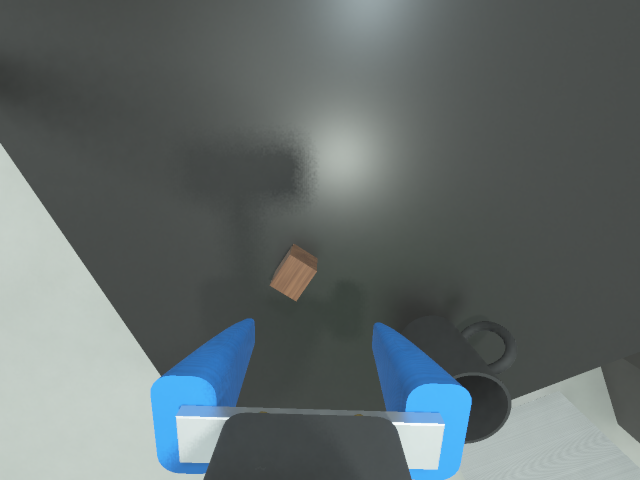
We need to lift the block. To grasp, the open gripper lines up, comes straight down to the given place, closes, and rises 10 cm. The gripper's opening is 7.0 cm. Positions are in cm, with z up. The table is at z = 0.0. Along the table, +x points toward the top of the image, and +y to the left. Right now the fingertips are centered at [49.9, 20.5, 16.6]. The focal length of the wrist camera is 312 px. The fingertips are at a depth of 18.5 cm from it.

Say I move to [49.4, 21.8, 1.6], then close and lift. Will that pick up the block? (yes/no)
yes

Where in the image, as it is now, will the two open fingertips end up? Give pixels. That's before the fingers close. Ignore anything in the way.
[271, 262] and [337, 264]
